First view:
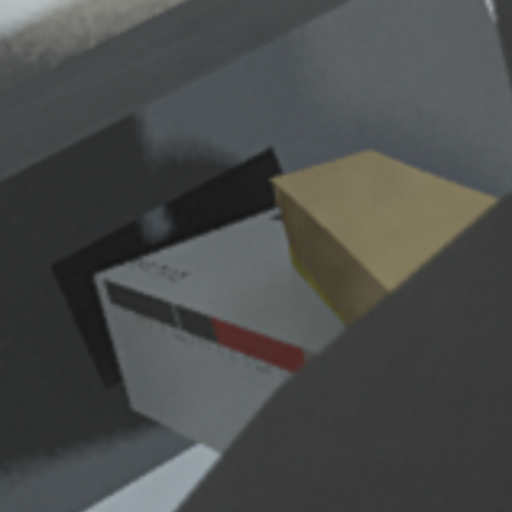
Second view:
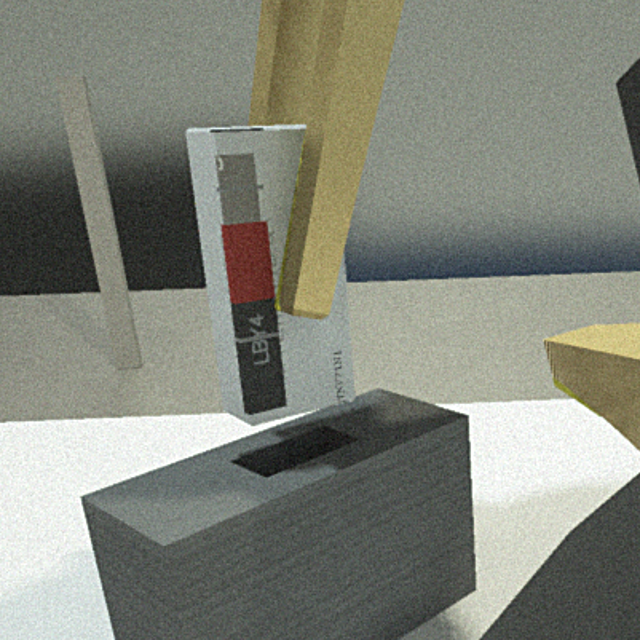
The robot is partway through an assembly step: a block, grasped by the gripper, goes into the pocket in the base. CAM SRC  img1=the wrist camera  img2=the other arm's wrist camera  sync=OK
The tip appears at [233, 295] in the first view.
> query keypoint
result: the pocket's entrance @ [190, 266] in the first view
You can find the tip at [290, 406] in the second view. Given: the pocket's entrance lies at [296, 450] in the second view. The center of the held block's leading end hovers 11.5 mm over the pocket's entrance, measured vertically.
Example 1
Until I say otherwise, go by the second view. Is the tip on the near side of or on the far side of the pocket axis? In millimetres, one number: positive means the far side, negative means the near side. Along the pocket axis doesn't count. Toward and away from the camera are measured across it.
2
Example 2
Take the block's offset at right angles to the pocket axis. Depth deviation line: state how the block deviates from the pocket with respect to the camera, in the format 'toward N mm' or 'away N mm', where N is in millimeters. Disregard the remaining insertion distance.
away 2 mm
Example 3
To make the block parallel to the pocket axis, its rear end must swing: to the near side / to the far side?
near side
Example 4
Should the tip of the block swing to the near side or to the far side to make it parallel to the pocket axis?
far side
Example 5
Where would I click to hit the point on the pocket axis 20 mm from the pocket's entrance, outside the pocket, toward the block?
[287, 377]
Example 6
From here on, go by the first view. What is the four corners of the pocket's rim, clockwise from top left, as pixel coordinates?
[49, 265], [272, 145], [321, 267], [106, 390]
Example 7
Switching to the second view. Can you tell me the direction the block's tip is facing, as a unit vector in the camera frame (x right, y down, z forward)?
[0.02, 0.93, 0.37]
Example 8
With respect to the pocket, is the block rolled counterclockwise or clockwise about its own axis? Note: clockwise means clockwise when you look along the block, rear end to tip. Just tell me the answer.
clockwise
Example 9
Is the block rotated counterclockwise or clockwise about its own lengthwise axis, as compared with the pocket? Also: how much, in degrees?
8° clockwise
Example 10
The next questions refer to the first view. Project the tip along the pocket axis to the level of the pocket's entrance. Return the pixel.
[189, 284]
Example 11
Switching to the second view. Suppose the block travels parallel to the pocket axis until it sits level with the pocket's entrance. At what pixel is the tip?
[295, 447]
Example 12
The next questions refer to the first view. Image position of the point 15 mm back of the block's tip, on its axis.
[297, 315]
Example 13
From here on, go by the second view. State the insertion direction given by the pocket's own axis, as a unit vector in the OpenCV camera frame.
[0.03, 0.91, 0.40]
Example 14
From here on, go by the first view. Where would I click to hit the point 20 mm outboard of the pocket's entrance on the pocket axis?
[272, 284]
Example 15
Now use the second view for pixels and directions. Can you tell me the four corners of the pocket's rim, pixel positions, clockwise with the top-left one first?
[229, 461], [323, 425], [361, 439], [266, 478]
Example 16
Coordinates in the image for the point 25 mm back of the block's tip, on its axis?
[280, 310]
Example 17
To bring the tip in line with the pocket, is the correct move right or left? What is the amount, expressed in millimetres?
0 mm
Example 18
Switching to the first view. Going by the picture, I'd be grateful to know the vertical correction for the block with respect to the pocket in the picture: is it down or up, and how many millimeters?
Up, 2 mm
